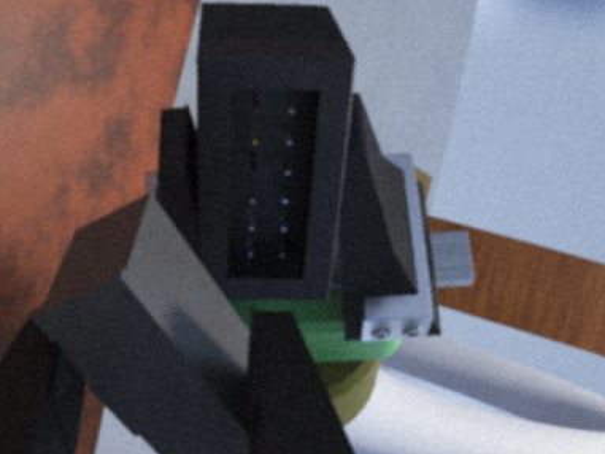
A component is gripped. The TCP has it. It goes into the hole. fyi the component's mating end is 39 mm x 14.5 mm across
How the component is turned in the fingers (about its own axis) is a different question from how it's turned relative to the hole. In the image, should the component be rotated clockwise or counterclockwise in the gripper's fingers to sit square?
clockwise

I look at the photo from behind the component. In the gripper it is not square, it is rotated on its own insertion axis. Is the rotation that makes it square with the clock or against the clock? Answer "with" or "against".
with

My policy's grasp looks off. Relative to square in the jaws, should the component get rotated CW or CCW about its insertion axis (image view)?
CW

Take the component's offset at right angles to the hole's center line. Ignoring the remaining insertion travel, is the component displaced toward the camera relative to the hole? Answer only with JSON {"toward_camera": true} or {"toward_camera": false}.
{"toward_camera": false}

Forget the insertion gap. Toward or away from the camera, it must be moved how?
Toward the camera

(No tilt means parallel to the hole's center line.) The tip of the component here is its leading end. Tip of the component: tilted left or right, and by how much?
Right by 4°

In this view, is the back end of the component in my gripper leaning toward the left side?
Yes

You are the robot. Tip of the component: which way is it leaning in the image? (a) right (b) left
a

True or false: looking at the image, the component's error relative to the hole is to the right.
False

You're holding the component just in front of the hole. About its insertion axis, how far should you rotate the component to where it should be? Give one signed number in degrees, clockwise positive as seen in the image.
+31°

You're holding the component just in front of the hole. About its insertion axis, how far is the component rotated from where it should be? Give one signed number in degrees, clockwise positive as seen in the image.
-31°

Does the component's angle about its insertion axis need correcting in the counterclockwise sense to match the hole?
No.
